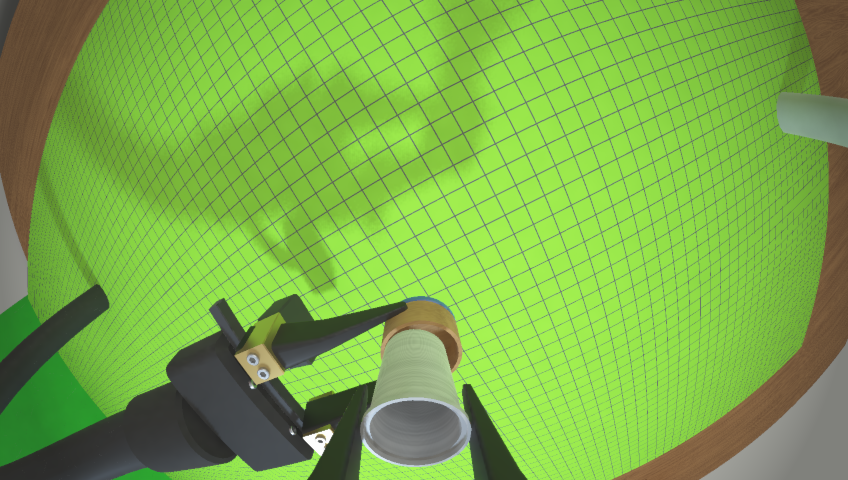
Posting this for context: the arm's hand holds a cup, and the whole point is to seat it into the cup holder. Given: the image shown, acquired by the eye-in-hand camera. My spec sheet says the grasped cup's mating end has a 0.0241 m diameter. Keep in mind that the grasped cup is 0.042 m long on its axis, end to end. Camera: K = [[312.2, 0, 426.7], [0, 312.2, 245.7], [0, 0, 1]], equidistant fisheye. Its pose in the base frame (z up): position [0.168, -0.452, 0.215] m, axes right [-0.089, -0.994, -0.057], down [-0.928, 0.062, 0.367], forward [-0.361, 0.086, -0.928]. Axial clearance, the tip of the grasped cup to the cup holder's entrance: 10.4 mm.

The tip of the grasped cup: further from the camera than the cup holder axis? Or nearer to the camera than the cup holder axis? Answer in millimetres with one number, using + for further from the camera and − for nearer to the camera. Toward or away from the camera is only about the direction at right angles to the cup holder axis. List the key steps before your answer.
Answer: Leading end at (415, 355), cup holder at (421, 355)
Gap along the axis ≈ 10.4 mm
Pushed straight in, it lands at (414, 340)
Its miss has a component of 14.8 px nearer to the camera
Scale that way ≈ 1.87 px/mm
Offset = 14.8 / 1.87 = 7.9 mm
Answer: -7.9
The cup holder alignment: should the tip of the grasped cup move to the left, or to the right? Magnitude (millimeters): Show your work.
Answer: Leading end at (415, 355), cup holder at (421, 355)
Gap along the axis ≈ 10.4 mm
Pushed straight in, it lands at (414, 340)
Its miss has a component of 6.3 px to the left
Scale that way ≈ 2.35 px/mm
Offset = 6.3 / 2.35 = 2.7 mm
Answer: right, 2.7 mm
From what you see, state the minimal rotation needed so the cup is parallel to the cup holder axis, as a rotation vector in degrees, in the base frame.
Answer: [0, -3, 0]
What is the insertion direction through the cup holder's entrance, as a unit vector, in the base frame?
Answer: [-0.07, 0.10, -0.99]
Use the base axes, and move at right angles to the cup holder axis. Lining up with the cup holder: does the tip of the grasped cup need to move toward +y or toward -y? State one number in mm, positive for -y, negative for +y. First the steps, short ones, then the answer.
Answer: Move to the right ≈ 2.7 mm, along [-0.08, -0.99, -0.10]
Move further from the camera ≈ 7.9 mm, along [-0.99, 0.08, 0.07]
y: 2.7 × -0.99 + 7.9 × 0.08 = -2.0 mm
Answer: 2.0
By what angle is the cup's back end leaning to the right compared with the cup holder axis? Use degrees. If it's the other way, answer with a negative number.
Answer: 0
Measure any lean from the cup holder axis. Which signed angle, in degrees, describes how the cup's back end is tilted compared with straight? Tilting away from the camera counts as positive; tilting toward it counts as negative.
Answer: -3°
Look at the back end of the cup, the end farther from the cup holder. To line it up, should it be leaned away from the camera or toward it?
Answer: Away
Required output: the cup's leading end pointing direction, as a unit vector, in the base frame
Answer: [-0.12, 0.10, -0.99]
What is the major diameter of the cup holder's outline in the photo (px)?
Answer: 74 px
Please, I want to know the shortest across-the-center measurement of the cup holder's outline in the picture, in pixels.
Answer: 58 px
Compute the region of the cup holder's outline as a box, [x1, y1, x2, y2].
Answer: [384, 324, 458, 382]
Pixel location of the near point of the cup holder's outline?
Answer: (420, 324)
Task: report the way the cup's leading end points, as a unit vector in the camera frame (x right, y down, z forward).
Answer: [-0.04, -0.25, 0.97]
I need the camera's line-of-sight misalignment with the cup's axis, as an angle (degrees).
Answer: 34 deg
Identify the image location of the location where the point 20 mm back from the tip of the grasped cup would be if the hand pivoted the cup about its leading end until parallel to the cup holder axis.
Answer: (415, 390)
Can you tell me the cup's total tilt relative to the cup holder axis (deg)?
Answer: 3 deg
